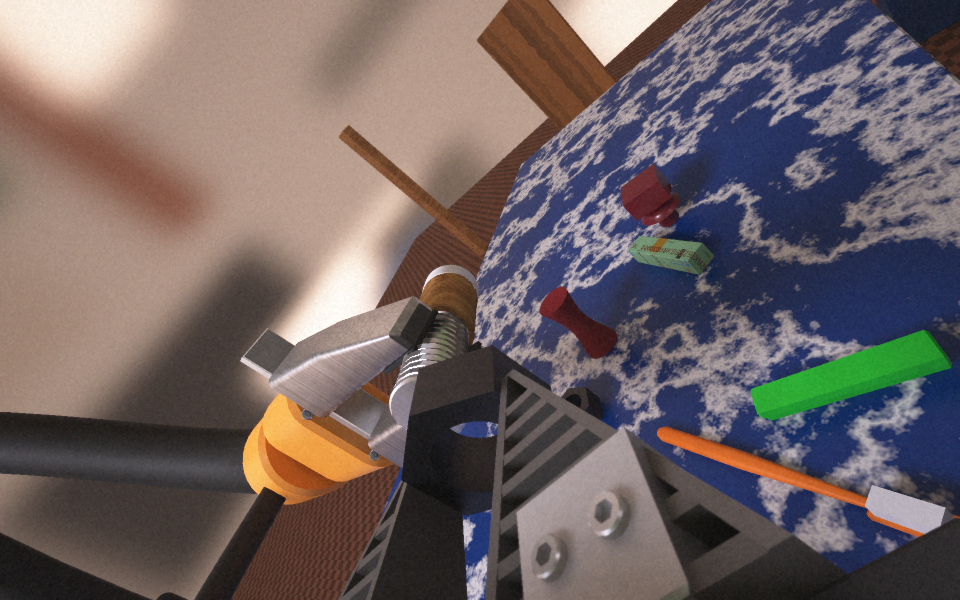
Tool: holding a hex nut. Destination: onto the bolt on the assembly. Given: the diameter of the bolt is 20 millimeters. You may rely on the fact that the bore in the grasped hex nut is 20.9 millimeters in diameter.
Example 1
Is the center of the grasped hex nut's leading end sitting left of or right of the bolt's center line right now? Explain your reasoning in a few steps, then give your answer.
Leading end at (479, 406), bolt at (424, 408)
Gap along the axis ≈ 5.0 mm
Pushed straight on, it lands at (479, 394)
Its miss has a component of 52.5 px right
Scale that way ≈ 3.81 px/mm
Offset = 52.5 / 3.81 = 13.8 mm
Final answer: Right
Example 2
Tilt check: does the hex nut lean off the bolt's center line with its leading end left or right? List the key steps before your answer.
Leading end at (479, 406)
10 mm back along its center line: (479, 435)
If it were straight, that would be at (477, 433)
The difference has a component of 1.5 px right
At about 4.36 px/mm, that's 1.5 / 4.36 = 0.3 mm
Its tail end leans asin(0.3 / 10) = 2° that way, so its leading end points left
Final answer: Left
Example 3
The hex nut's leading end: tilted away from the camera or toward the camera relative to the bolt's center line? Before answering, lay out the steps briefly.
Leading end at (479, 406)
10 mm back along its center line: (479, 435)
If it were straight, that would be at (477, 433)
The difference has a component of 1.3 px away from the camera
At about 3.45 px/mm, that's 1.3 / 3.45 = 0.4 mm
Its tail end leans asin(0.4 / 10) = 2° that way, so its leading end points toward the camera
Final answer: Toward
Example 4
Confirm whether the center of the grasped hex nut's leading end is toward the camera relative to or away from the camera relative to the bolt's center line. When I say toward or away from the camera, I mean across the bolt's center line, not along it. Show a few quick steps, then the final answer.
Leading end at (479, 406), bolt at (424, 408)
Gap along the axis ≈ 5.0 mm
Pushed straight on, it lands at (479, 394)
Its miss has a component of 21.2 px toward the camera
Scale that way ≈ 3.11 px/mm
Offset = 21.2 / 3.11 = 6.8 mm
Final answer: Toward
